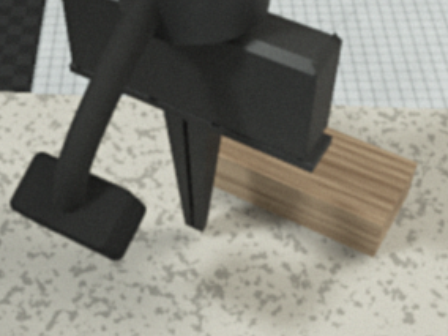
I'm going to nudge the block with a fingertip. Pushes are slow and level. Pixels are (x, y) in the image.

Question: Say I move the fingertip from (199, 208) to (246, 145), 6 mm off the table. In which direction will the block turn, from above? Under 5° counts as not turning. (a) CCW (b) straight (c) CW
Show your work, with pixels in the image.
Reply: In the image, it goes mostly up.
The center of mass is at (308, 173). Projected to the push's height, it's at (306, 183).
The push's line passes left of the center of mass.
Pushing up, left of the center of mass, turns it clockwise.
Answer: c
